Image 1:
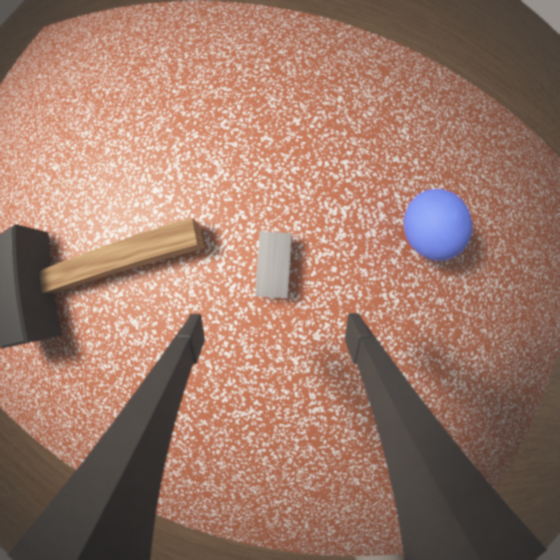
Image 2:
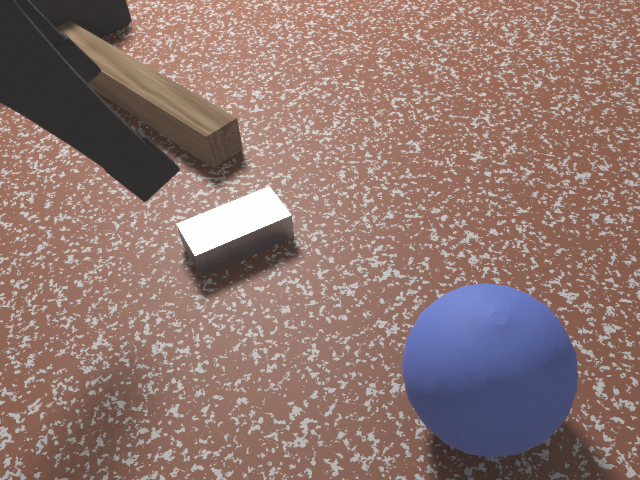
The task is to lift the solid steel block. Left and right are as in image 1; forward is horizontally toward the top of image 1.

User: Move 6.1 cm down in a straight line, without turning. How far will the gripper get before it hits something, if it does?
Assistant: All the way
